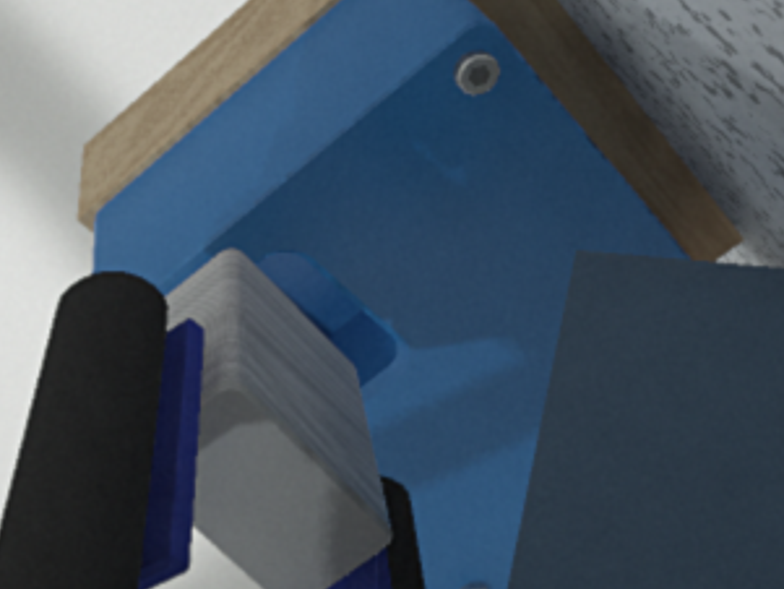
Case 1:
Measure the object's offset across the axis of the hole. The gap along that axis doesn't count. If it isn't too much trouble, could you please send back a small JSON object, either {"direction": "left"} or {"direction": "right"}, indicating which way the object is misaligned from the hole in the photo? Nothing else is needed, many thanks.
{"direction": "left"}
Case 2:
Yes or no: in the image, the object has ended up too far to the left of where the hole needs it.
Yes
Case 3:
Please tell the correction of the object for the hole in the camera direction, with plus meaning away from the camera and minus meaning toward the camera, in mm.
+14 mm
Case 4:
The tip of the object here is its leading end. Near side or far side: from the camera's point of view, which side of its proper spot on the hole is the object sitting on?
Near side
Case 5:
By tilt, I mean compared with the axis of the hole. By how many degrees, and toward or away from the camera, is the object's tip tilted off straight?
9 degrees, away from the camera.
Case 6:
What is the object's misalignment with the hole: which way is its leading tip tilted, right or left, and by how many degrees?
Right, 5 degrees
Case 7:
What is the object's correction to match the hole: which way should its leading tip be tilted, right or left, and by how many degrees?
Left, 5 degrees
